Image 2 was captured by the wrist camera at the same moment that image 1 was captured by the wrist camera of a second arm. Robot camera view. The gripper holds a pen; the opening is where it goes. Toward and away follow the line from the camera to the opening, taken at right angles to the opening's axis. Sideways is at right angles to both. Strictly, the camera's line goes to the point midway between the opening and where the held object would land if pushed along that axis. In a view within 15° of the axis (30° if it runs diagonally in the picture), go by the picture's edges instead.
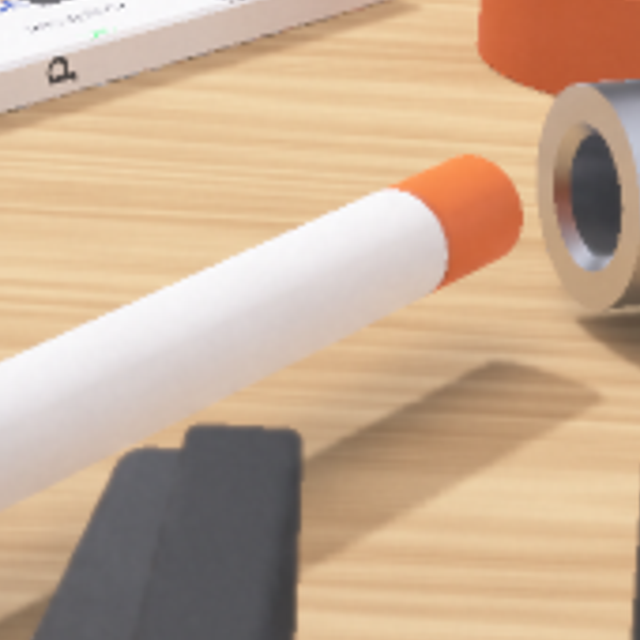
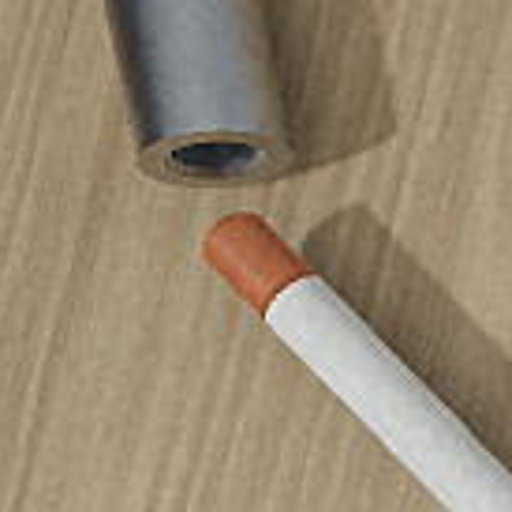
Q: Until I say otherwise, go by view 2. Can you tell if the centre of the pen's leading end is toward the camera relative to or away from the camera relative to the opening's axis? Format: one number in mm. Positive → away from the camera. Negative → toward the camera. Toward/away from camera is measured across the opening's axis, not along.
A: 0.3
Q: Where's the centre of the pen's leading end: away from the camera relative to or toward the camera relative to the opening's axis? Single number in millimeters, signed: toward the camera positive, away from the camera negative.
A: -0.3
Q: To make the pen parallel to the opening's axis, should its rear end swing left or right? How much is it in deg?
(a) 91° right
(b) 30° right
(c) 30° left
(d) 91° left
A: c
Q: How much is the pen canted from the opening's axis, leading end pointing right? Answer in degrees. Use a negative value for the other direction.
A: -30
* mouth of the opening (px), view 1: [587, 197]
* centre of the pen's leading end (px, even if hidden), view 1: [481, 205]
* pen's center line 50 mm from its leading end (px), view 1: [127, 375]
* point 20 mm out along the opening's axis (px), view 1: [376, 217]
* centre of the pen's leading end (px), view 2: [227, 232]
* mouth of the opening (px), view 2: [216, 160]
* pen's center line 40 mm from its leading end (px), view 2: [431, 442]
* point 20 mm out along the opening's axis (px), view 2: [246, 304]
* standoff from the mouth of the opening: 9.9 mm
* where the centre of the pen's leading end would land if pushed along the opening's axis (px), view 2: [212, 162]
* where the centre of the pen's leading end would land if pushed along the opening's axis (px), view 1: [584, 196]
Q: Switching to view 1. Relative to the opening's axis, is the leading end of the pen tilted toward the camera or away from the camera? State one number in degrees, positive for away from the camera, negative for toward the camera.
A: 31
